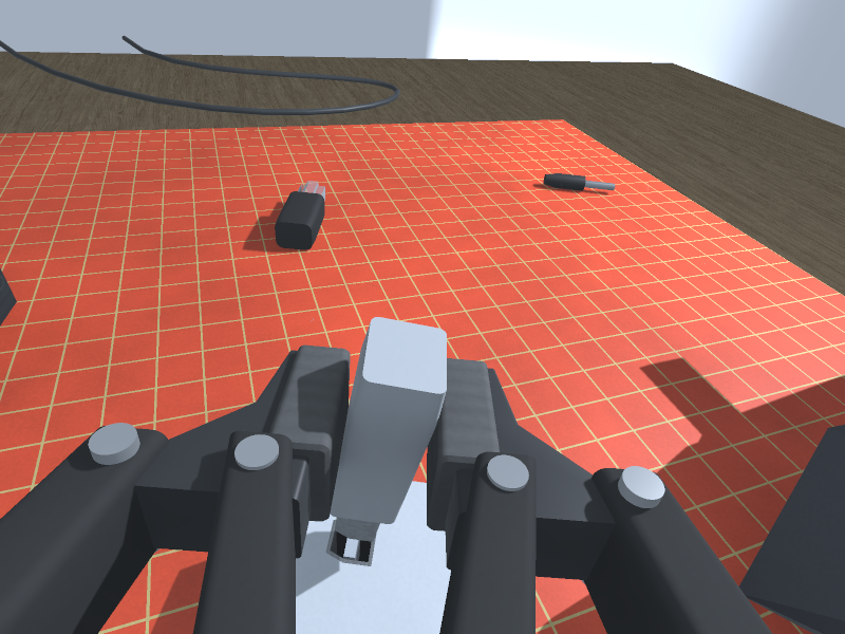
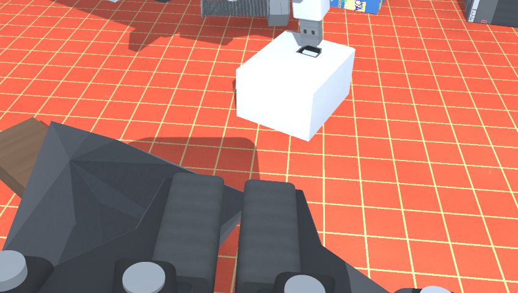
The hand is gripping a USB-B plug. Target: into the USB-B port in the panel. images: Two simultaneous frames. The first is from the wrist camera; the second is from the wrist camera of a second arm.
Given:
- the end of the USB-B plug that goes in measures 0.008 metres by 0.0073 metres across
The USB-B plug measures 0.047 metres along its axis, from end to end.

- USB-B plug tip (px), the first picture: (355, 518)
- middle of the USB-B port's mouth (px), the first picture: (352, 538)
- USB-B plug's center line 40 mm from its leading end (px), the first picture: (396, 389)
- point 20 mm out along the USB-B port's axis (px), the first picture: (353, 478)
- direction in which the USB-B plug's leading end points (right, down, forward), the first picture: [-0.22, 0.70, 0.68]
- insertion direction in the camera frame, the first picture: [-0.09, 0.78, 0.62]
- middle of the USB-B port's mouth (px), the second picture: (310, 50)
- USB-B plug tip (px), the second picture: (313, 39)
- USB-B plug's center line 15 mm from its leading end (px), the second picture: (311, 6)
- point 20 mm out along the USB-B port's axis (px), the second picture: (314, 6)
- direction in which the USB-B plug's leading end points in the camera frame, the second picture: [0.12, 0.73, 0.67]
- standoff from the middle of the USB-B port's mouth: 5.7 mm
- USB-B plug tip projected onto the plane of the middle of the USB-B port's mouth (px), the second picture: (312, 51)
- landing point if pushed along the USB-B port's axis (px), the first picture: (355, 534)
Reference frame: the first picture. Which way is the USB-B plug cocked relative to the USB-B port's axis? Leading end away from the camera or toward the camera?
away
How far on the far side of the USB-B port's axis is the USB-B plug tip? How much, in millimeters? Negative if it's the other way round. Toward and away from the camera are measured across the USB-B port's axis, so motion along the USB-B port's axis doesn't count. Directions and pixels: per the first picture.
0.9
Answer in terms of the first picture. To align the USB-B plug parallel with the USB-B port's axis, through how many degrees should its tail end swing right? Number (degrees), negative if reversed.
-7.0
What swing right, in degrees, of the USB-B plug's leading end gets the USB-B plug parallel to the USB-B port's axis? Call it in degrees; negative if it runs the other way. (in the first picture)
7.0
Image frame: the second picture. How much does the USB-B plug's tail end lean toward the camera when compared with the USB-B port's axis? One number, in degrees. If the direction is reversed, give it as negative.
5.4
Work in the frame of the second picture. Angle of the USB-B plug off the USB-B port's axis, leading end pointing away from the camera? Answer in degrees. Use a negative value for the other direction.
5.4
